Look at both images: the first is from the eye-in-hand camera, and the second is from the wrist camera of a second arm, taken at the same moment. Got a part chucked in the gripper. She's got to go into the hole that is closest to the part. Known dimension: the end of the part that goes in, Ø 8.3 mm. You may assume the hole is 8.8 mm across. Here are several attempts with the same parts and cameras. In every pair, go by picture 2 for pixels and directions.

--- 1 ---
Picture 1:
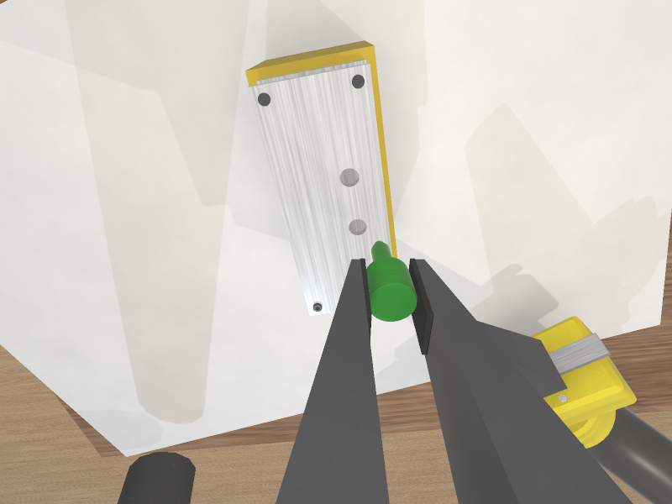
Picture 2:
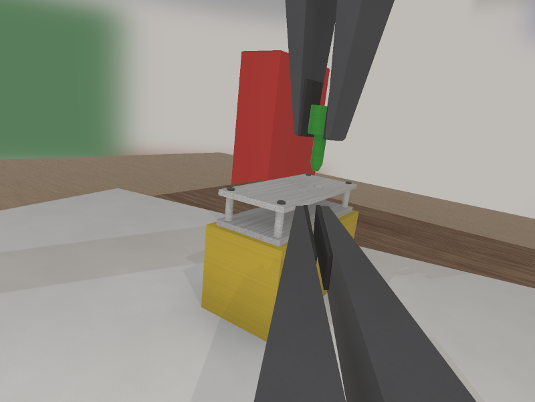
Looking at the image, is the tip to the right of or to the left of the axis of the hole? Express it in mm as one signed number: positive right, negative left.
6.7
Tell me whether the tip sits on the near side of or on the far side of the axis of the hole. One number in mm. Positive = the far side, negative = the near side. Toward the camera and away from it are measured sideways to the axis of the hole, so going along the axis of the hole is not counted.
-5.7
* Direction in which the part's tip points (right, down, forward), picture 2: [-0.11, 0.95, 0.28]

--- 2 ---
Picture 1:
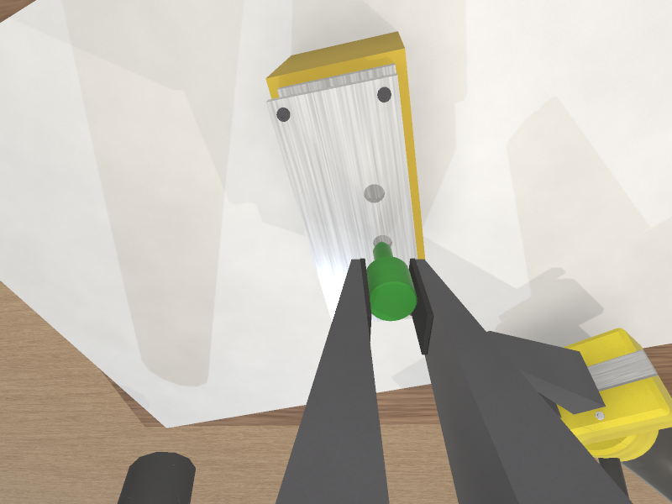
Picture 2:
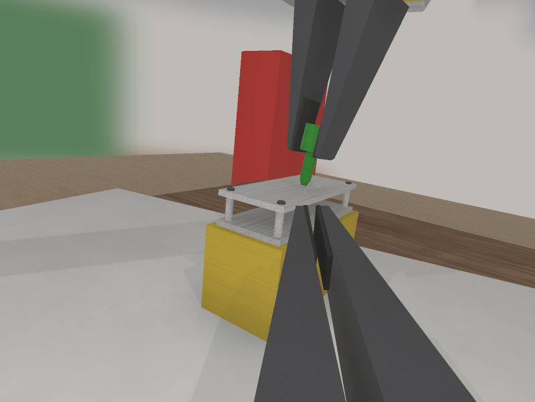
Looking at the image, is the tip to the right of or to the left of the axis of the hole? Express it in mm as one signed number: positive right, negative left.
0.1
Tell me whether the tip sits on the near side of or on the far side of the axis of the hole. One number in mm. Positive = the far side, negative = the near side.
1.3
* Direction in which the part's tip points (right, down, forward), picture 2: [-0.22, 0.94, 0.24]

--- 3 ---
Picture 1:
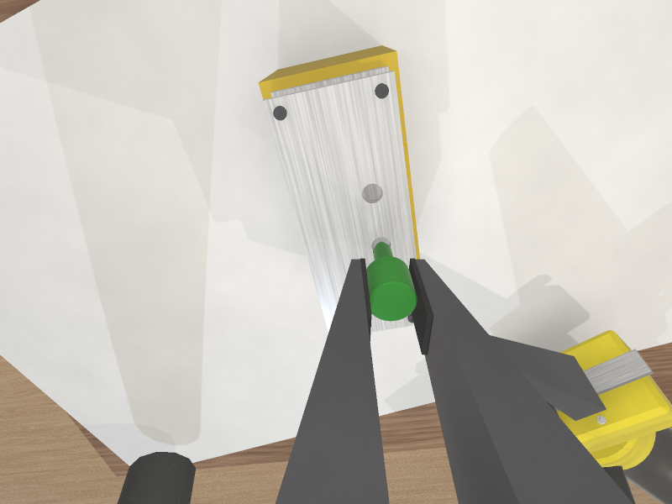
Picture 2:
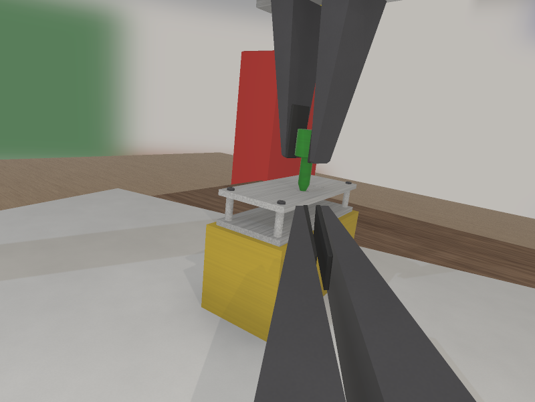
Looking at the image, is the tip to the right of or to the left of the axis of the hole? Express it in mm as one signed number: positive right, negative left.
0.0
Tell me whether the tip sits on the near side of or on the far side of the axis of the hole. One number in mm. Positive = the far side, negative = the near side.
0.0
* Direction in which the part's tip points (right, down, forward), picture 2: [-0.11, 0.96, 0.25]
